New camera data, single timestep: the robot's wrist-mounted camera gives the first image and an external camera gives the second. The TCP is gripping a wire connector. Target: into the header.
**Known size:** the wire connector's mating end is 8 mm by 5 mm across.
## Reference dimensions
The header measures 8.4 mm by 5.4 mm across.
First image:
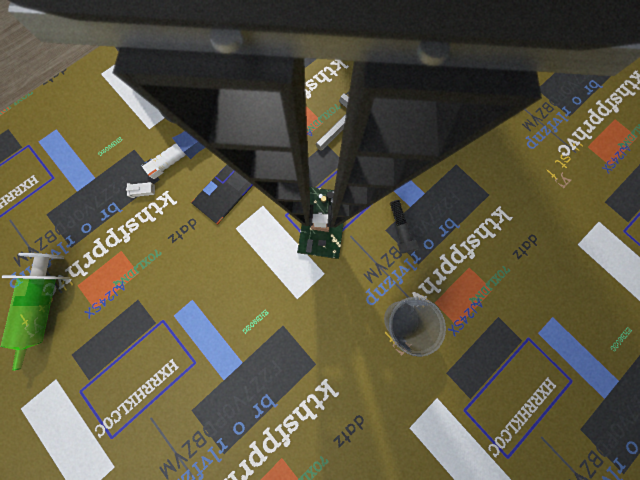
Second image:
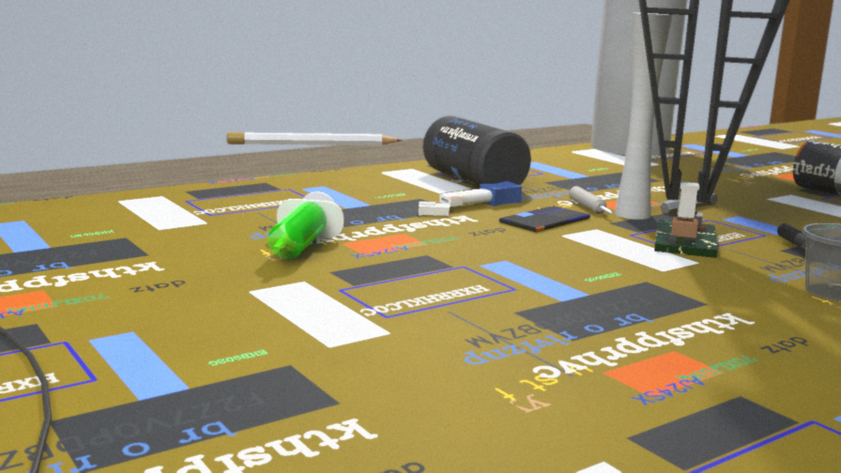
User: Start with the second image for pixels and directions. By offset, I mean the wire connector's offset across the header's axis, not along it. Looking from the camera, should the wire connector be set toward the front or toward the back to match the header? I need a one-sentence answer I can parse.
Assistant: It should be set toward the back.
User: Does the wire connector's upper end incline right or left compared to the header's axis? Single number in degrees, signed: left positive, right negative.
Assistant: 0
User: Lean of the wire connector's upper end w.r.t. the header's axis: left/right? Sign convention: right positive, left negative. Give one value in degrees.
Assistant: 0
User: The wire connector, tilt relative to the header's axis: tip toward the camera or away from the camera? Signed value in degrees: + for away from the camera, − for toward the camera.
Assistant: 3
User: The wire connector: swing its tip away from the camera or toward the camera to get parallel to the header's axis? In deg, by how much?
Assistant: 3 degrees toward
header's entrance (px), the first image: (320, 221)
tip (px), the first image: (320, 223)
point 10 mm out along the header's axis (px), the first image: (321, 217)
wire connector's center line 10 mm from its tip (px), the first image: (320, 220)
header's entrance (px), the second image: (685, 219)
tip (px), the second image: (685, 216)
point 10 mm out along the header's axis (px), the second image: (687, 201)
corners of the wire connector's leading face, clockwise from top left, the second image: (677, 214), (693, 215), (693, 218), (678, 217)
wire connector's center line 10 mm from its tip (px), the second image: (687, 198)
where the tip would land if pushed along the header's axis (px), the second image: (685, 220)
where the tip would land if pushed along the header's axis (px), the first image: (320, 224)
